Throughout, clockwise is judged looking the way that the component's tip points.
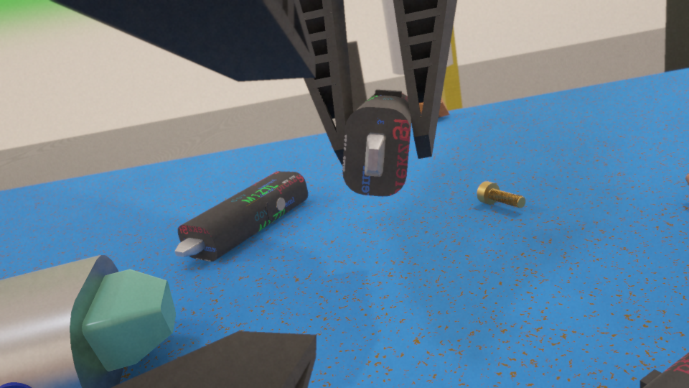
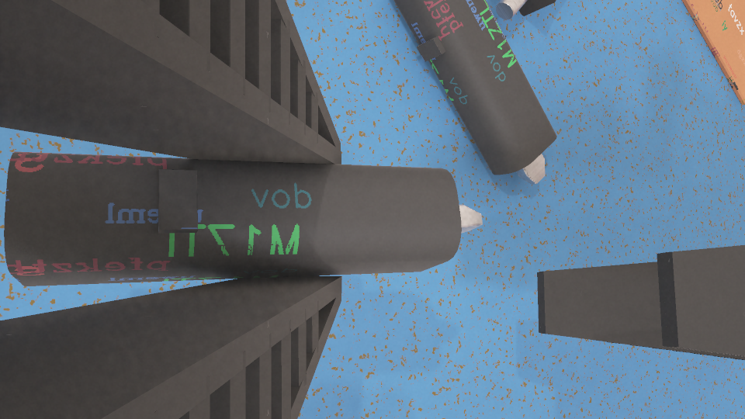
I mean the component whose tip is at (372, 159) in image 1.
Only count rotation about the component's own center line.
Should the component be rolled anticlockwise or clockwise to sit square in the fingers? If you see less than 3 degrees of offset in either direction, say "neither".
clockwise
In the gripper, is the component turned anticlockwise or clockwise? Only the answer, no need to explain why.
anticlockwise
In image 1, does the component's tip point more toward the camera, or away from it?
toward
